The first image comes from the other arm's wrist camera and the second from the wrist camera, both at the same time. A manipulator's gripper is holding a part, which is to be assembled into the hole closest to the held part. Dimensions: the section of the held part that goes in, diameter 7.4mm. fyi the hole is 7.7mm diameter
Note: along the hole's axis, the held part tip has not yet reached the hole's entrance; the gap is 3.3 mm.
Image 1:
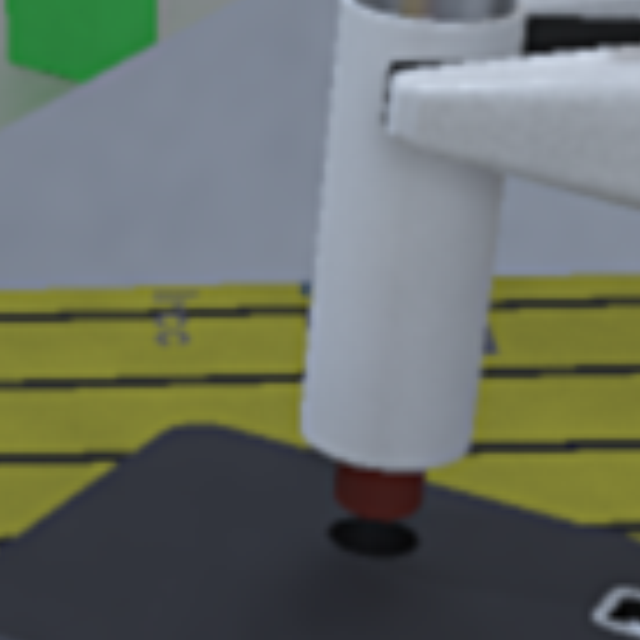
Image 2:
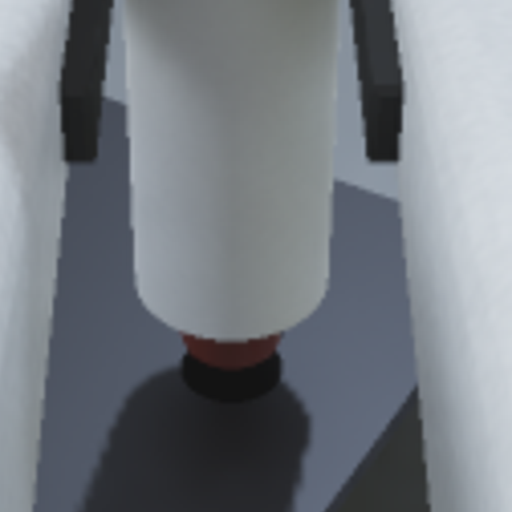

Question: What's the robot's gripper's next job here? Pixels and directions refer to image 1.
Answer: It's lined up and straight, so slide it straight in.
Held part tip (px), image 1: (377, 500)
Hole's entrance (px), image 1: (373, 536)
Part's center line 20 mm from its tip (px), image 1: (403, 273)
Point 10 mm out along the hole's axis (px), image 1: (385, 426)
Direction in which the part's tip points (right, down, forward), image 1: [-0.04, 0.91, 0.41]
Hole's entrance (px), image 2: (231, 367)
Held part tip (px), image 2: (231, 335)
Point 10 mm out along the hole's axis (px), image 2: (231, 268)
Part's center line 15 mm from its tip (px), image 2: (231, 178)
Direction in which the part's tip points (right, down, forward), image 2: [0.00, 0.86, 0.51]
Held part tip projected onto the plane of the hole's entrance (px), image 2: (231, 367)
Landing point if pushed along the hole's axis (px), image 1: (373, 536)
